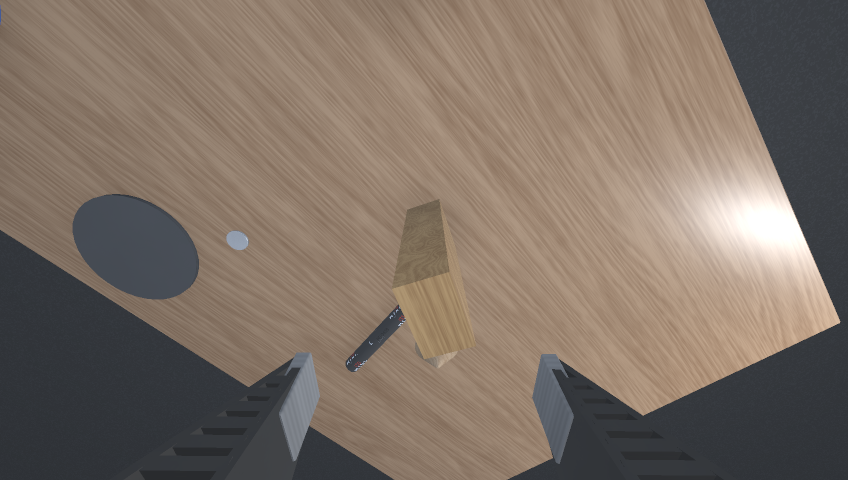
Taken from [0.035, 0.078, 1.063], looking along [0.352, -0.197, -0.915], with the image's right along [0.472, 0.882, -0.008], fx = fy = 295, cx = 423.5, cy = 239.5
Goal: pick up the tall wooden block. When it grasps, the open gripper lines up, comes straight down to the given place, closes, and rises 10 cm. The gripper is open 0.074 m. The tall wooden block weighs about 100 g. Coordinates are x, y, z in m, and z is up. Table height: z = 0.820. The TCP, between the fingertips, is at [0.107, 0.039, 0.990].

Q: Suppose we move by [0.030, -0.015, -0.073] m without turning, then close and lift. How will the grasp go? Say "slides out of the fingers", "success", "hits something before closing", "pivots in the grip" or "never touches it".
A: success

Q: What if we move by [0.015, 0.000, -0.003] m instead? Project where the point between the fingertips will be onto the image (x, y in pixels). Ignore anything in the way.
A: [444, 395]

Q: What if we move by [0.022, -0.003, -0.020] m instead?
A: [443, 373]
